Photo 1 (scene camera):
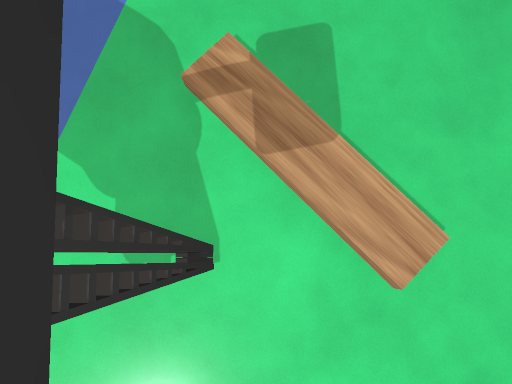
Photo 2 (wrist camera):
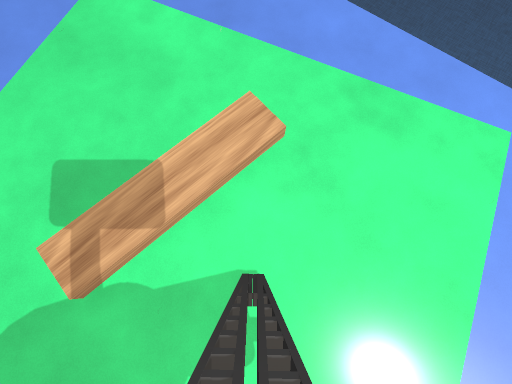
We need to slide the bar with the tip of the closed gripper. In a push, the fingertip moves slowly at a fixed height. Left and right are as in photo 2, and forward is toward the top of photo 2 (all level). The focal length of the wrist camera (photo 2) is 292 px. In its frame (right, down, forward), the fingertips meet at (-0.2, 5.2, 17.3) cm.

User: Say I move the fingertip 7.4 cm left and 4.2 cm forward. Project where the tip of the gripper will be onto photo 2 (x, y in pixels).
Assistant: (137, 210)

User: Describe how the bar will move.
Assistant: It slides, and turns clockwise by about 20° (seen from above).

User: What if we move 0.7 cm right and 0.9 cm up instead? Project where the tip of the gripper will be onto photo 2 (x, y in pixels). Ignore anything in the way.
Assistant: (265, 279)
